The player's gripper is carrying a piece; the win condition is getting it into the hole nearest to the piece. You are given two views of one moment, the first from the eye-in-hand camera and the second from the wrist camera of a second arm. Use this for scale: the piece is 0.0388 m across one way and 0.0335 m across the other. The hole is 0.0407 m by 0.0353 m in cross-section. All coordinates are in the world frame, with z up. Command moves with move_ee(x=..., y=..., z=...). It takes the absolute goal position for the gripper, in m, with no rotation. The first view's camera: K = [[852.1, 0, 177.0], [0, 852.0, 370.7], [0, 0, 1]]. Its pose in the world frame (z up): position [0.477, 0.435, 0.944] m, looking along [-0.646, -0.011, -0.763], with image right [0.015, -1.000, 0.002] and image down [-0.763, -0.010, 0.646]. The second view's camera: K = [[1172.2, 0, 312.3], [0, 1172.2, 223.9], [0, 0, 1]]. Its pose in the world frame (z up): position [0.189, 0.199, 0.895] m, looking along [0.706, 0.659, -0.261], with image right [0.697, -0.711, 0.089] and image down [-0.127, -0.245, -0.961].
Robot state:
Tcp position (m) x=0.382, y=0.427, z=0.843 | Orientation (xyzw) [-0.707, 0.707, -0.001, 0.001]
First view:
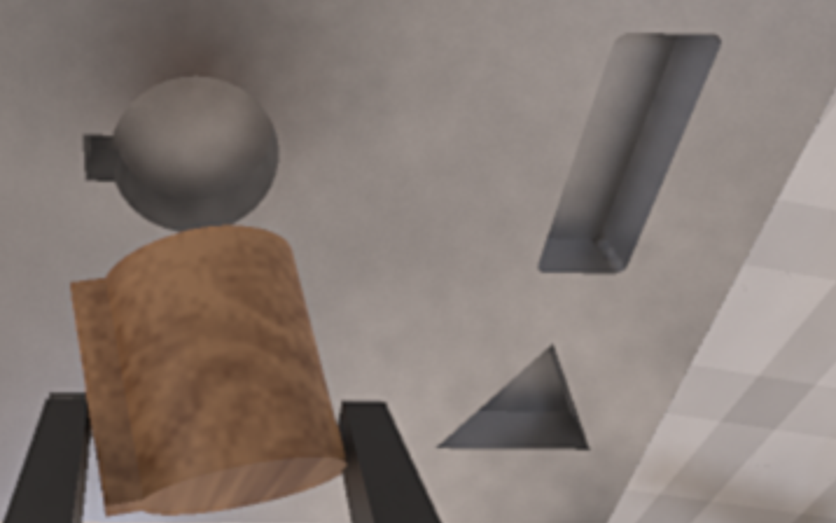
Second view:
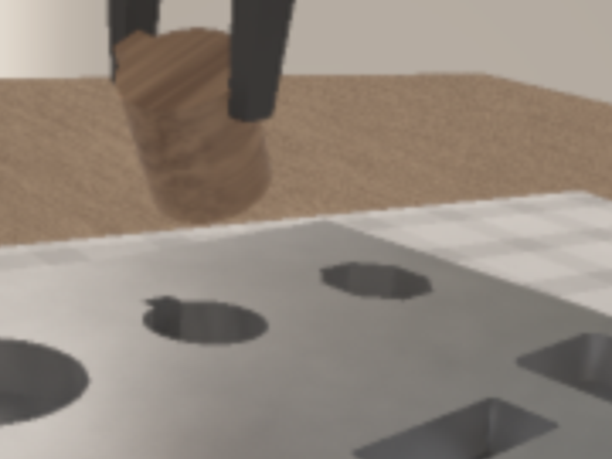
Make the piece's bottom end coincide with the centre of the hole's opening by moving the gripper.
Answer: move_ee(x=0.384, y=0.427, z=0.802)
